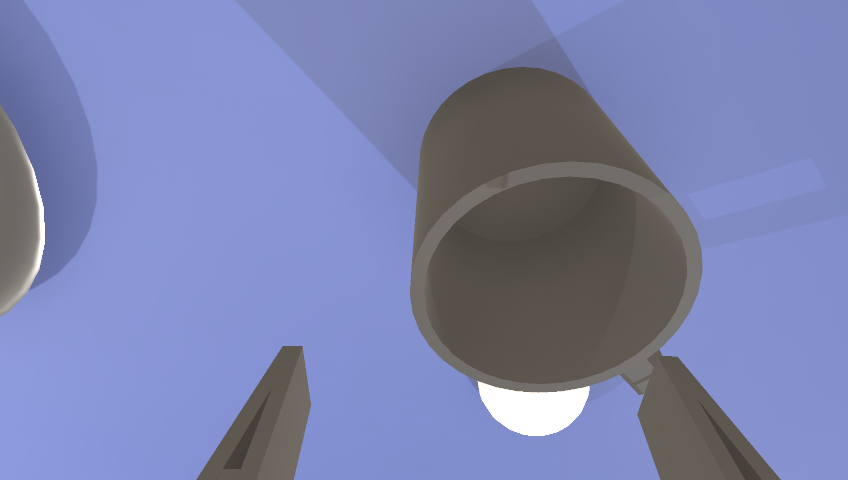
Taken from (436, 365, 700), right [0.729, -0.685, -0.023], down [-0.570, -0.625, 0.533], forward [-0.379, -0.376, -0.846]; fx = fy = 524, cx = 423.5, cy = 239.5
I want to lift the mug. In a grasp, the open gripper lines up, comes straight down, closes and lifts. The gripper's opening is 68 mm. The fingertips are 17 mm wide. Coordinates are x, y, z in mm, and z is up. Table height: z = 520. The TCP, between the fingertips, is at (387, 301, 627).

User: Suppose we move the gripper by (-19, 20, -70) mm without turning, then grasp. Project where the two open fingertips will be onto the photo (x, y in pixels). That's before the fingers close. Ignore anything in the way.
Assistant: (266, 204) and (483, 209)

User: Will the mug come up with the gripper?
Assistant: Yes
